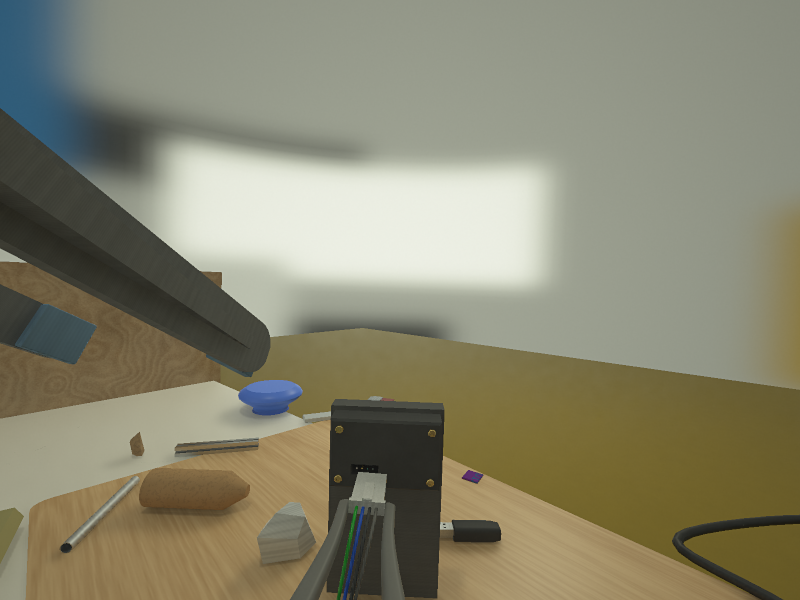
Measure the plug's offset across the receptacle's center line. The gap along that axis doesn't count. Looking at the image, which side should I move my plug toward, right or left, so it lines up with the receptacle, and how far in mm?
Left, 5 mm

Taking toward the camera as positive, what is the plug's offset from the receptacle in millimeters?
3 mm
